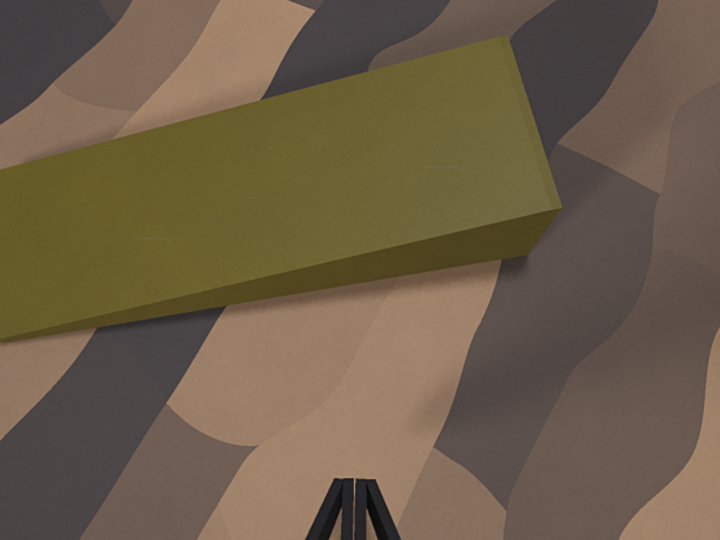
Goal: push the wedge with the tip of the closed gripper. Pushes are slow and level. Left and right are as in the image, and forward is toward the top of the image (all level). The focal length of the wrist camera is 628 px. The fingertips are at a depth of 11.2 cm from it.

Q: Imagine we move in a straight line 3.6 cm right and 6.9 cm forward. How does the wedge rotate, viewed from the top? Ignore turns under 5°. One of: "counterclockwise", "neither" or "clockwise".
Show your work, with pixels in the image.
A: The push goes from [354, 489] to [520, 148].
In the image, it goes mostly up.
The center of mass is at [324, 187].
The push's line passes right of the center of mass.
Pushing up, right of the center of mass, turns it counterclockwise.
Answer: counterclockwise

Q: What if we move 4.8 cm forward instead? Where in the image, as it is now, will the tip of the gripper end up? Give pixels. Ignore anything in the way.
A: [355, 240]
